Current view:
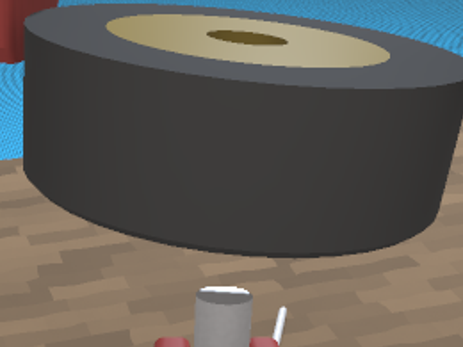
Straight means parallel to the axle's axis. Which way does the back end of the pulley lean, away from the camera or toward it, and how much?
Toward the camera, 6 degrees.

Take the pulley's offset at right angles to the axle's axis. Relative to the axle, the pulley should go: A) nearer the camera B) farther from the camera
B

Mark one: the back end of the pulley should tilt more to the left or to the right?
left

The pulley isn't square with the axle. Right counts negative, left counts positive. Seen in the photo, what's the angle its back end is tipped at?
-4°

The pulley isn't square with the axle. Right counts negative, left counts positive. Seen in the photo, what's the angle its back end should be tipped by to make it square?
4°
